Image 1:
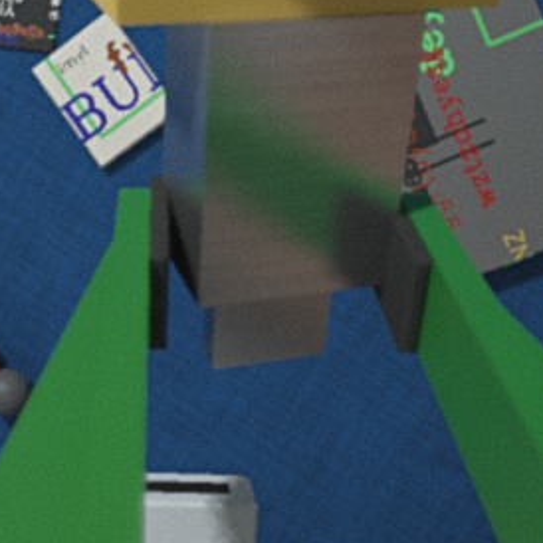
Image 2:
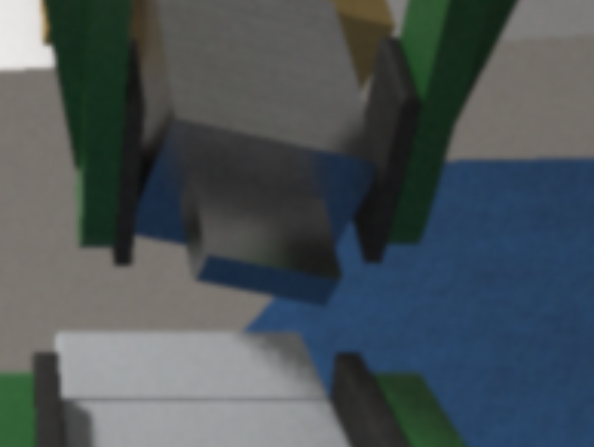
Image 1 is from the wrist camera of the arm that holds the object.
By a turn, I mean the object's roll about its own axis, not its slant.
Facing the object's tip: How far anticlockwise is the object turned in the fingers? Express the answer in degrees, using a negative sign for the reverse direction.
-15.0
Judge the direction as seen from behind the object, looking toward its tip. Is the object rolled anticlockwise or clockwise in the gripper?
anticlockwise
